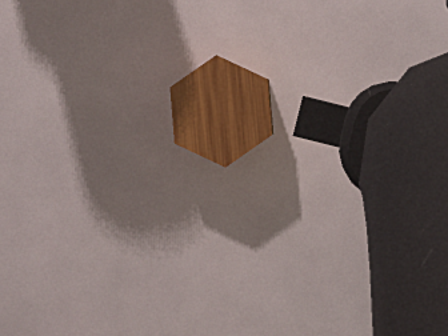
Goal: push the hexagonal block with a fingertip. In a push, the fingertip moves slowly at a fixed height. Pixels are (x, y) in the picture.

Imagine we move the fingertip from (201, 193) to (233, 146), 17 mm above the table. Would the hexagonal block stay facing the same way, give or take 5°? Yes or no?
No

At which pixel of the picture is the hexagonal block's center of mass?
(222, 110)

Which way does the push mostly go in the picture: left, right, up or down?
up
